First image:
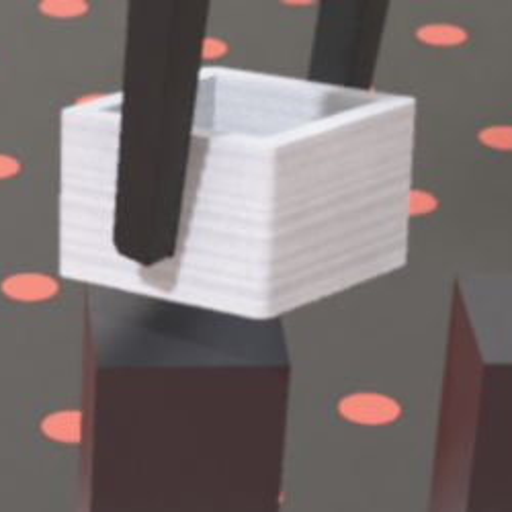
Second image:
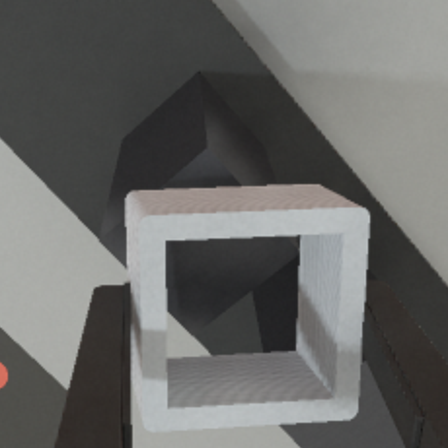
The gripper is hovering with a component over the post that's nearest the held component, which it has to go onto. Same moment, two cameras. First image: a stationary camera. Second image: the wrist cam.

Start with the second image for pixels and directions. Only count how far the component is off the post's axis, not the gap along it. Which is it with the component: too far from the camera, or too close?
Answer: Too far from the camera, 4.1 mm.

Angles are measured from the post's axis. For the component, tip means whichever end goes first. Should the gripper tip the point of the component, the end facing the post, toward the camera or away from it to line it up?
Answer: Toward the camera

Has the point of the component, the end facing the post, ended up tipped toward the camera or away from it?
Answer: Away from it

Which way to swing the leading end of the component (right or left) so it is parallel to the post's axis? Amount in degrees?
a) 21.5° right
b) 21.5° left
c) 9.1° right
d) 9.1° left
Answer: c

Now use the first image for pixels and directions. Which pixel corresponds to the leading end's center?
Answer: (232, 270)

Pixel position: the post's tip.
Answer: (185, 320)

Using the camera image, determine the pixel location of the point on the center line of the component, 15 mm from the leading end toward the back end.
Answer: (237, 146)

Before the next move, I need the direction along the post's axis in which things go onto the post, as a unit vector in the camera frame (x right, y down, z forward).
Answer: [0.03, 0.81, 0.58]

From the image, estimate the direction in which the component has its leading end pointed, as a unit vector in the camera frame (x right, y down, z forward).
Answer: [0.03, 0.91, 0.41]

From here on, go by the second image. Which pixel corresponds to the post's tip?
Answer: (199, 246)

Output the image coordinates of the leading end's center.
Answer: (224, 284)

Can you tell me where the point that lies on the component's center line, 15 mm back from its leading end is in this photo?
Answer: (245, 312)

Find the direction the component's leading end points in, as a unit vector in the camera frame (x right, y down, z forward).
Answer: [-0.10, -0.31, 0.95]

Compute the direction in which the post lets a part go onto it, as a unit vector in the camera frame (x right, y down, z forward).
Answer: [0.04, -0.44, 0.90]

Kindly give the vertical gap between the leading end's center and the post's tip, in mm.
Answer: 6.5 mm

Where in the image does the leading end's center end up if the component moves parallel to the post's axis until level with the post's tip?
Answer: (222, 268)

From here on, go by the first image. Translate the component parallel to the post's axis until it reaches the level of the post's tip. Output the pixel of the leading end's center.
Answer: (229, 318)

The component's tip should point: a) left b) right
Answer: a
